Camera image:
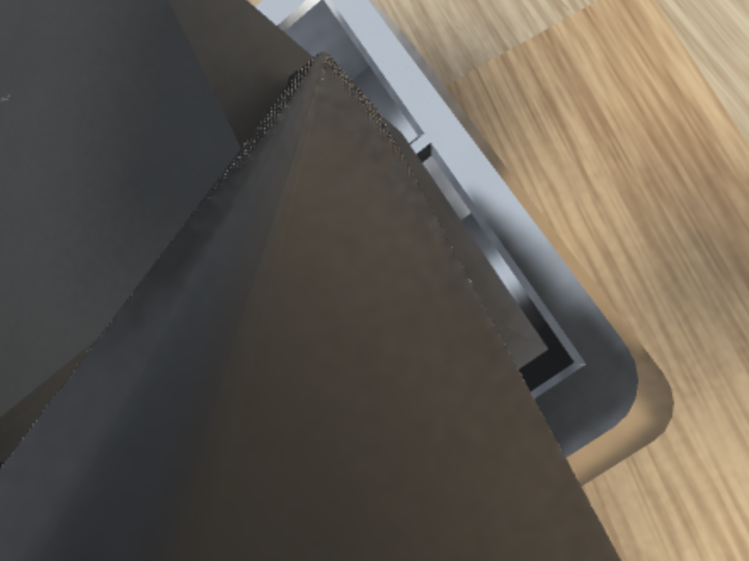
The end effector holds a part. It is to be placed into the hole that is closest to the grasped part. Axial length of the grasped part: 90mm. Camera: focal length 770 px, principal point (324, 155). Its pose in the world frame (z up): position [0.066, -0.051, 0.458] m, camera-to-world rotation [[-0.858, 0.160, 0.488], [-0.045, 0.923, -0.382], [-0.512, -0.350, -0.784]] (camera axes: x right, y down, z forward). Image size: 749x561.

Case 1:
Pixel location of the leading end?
(382, 292)

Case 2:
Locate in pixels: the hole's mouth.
(410, 306)

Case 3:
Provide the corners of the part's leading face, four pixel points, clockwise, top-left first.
(255, 249), (401, 132), (548, 349), (360, 477)

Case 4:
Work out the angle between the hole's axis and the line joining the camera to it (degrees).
27.4°

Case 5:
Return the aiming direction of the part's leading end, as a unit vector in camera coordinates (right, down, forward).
[0.51, 0.35, 0.78]

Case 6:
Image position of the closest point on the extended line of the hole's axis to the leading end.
(368, 287)

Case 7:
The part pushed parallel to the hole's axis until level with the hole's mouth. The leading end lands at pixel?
(423, 311)

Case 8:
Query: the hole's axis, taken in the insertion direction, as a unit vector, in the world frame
[0.00, 0.00, -1.00]

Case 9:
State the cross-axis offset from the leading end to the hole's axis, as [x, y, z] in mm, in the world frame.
[3.3, -1.3, 0.0]

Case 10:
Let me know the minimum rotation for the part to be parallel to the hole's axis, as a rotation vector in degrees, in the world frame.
[0, 0, 0]

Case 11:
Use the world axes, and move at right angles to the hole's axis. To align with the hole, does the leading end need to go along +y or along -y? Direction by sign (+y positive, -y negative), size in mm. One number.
-1

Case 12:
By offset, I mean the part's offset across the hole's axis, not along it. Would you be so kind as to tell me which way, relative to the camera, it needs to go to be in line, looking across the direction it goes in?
Away from the camera
